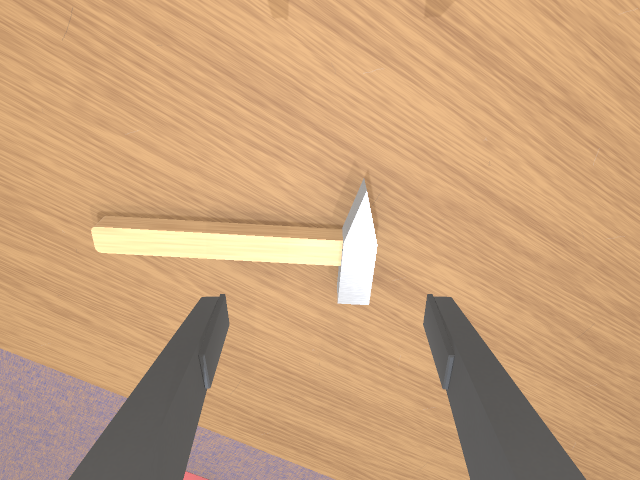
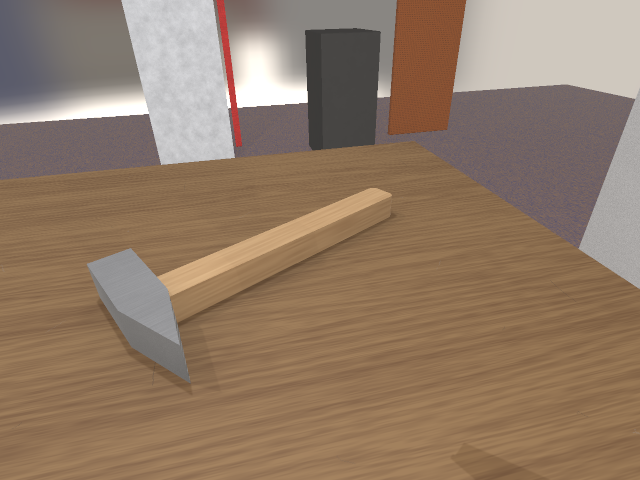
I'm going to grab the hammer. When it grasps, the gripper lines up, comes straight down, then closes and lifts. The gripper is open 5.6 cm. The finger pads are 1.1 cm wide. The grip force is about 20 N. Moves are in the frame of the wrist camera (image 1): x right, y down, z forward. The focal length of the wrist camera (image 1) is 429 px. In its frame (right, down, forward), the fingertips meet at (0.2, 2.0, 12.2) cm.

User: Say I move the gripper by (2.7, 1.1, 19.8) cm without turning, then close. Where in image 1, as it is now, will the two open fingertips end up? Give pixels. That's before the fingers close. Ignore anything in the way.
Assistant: (321, 281) and (396, 281)

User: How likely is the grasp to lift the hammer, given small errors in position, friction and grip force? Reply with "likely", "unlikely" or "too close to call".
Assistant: likely
